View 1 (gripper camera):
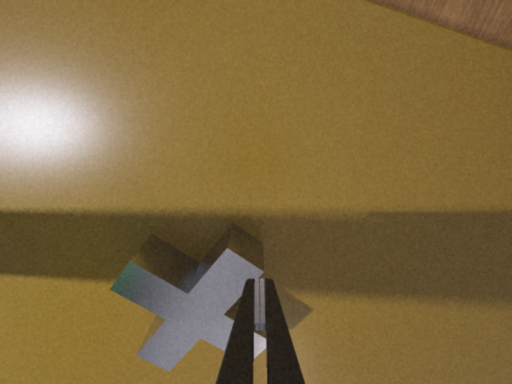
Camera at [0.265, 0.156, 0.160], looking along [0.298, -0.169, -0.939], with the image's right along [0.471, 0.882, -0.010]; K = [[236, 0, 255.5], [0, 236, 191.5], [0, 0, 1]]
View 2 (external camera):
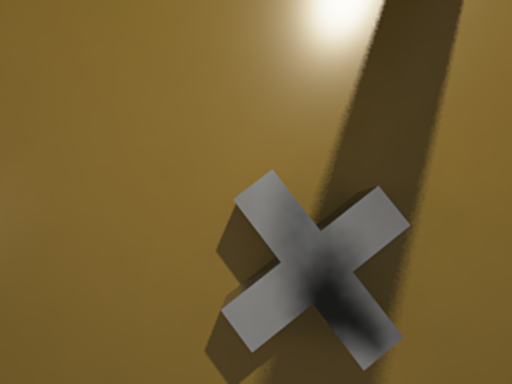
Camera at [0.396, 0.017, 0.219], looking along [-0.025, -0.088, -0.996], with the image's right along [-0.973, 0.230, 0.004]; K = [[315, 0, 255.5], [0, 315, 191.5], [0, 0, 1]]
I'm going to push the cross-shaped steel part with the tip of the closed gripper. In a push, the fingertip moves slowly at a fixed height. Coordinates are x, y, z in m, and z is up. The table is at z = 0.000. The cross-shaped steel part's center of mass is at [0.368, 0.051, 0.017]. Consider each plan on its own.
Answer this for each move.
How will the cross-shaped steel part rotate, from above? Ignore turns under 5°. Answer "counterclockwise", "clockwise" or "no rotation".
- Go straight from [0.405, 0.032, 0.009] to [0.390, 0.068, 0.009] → counterclockwise
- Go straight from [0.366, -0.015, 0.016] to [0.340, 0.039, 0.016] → clockwise
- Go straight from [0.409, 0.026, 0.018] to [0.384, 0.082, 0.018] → counterclockwise
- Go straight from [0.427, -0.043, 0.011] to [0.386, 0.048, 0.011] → counterclockwise
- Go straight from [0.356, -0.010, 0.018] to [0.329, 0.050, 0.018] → clockwise
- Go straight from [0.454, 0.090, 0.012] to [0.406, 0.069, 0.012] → no rotation
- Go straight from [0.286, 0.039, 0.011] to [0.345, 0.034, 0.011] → counterclockwise
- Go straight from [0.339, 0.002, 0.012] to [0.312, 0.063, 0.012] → clockwise
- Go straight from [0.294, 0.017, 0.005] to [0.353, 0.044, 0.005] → no rotation
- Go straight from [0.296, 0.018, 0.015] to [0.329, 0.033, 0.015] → no rotation
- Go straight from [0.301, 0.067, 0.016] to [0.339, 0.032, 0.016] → counterclockwise
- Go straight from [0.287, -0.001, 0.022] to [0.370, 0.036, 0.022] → counterclockwise
